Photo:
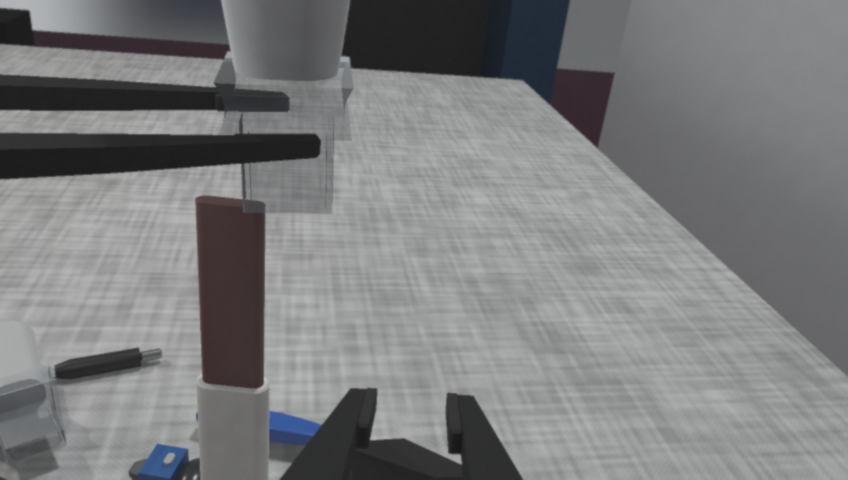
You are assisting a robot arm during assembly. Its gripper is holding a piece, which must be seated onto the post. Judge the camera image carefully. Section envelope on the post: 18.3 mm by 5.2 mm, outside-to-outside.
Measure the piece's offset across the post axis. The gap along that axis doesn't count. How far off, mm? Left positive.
-14.9 mm
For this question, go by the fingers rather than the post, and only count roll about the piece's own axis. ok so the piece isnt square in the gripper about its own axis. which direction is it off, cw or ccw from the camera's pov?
cw
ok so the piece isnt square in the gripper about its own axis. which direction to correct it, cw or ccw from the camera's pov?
ccw
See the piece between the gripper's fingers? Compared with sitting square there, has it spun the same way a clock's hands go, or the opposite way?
It has spun the same way as a clock's hands, by 14°.
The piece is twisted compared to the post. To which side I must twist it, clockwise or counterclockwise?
Clockwise
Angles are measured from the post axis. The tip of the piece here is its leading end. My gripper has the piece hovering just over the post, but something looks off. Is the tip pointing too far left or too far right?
Too far right.
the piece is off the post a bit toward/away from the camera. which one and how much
toward, 3.2 mm
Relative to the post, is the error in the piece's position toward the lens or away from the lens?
Toward the lens
